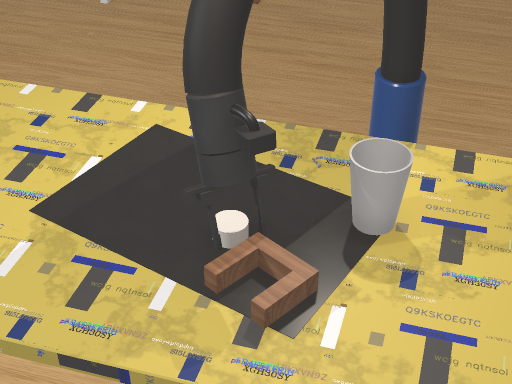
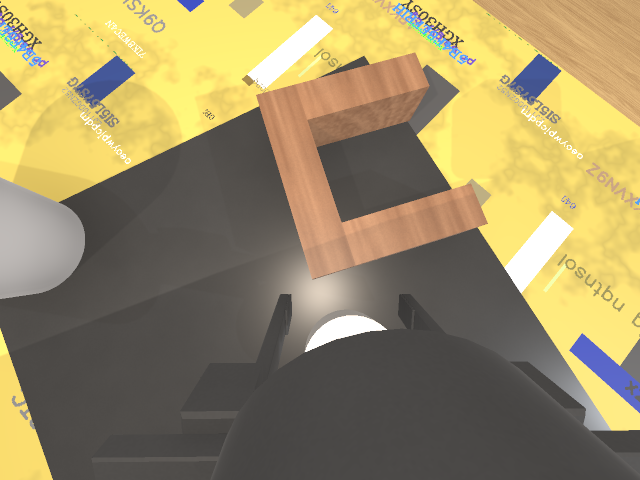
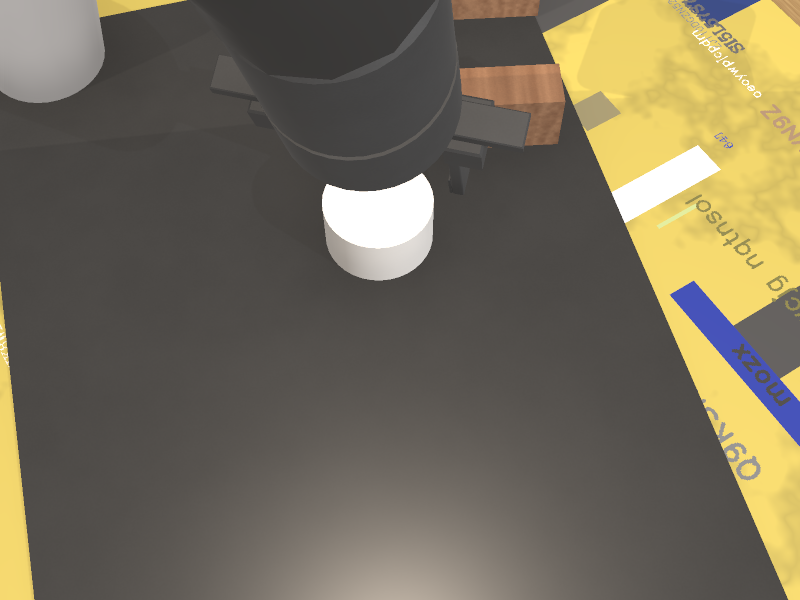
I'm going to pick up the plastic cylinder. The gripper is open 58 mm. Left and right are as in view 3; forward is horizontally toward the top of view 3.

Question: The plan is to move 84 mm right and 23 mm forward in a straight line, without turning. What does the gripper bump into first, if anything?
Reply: The U-shaped wooden piece
